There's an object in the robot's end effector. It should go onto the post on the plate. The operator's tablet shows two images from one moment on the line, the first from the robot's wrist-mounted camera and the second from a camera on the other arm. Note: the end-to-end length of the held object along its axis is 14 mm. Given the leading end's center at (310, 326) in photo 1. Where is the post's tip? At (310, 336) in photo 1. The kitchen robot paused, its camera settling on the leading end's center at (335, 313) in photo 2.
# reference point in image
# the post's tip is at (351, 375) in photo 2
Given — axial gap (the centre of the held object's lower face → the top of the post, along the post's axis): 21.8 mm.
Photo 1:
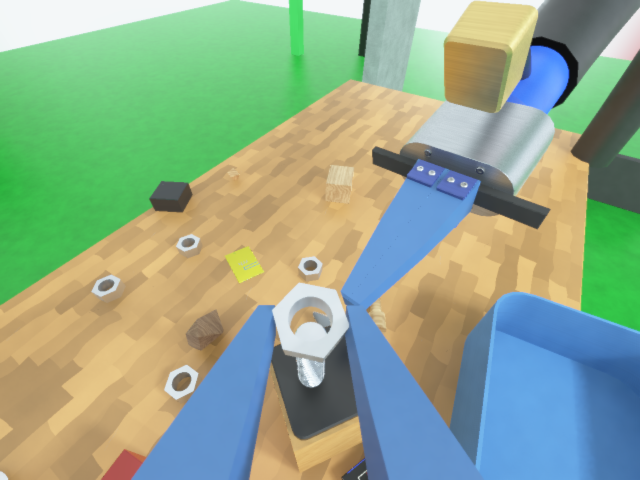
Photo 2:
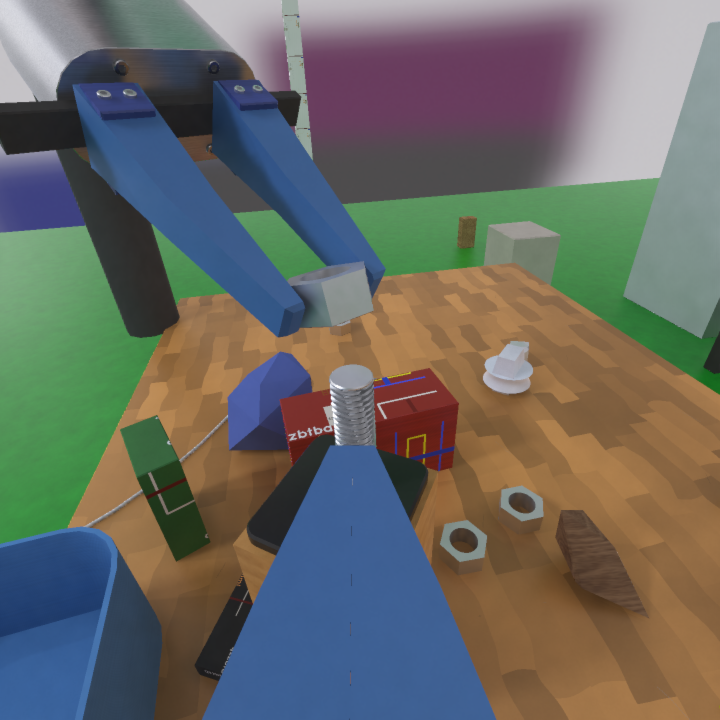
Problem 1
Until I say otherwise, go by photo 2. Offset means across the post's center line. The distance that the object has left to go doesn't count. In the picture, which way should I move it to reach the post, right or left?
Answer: right
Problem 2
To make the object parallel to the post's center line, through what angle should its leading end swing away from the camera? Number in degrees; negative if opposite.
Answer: +11
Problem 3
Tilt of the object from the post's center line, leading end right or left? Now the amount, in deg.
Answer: 9° right
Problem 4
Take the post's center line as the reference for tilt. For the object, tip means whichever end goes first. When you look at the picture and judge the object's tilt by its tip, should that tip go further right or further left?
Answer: The tip should go further left.
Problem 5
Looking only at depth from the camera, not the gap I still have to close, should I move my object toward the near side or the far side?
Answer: Toward the near side.
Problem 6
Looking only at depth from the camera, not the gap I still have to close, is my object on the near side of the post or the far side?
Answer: It's on the far side.
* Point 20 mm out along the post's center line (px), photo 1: (310, 315)
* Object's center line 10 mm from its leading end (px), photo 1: (310, 320)
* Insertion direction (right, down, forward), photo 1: [-0.01, 0.67, 0.74]
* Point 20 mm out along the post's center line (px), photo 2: (347, 324)
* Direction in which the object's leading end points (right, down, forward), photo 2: [0.22, 0.91, 0.36]
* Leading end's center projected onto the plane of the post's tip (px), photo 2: (339, 369)
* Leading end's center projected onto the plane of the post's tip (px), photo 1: (310, 348)
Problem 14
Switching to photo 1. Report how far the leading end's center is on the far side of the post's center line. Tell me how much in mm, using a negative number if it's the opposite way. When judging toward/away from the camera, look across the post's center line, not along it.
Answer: -6.1
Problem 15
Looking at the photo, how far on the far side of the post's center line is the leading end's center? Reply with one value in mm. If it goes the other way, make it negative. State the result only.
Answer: -6.1
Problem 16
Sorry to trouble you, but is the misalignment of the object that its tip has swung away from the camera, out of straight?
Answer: Yes
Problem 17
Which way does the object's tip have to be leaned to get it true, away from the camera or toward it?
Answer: Toward
